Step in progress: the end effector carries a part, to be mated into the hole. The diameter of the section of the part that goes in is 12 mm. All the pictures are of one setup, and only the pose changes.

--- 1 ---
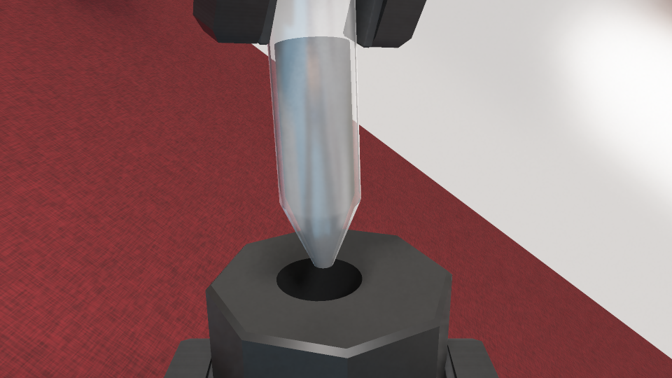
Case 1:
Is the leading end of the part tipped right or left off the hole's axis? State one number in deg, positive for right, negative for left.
2

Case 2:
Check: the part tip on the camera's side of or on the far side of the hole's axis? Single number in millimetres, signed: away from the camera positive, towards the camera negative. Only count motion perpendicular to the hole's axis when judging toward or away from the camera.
-6.2

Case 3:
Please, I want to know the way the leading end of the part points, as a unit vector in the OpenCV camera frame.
[0.04, 0.93, 0.37]

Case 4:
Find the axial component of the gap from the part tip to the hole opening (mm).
6.2 mm

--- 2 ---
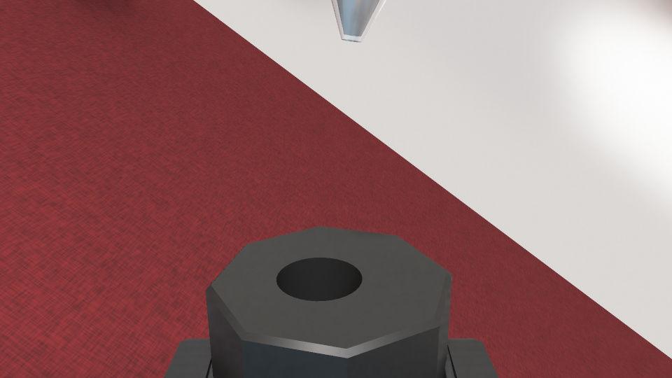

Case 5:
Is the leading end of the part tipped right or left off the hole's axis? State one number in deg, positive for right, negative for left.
-8

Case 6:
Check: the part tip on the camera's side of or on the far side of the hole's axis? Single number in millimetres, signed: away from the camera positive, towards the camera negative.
1.2

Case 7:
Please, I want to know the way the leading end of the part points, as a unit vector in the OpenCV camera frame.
[-0.13, 0.95, 0.29]

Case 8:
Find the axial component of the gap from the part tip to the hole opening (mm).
38.7 mm
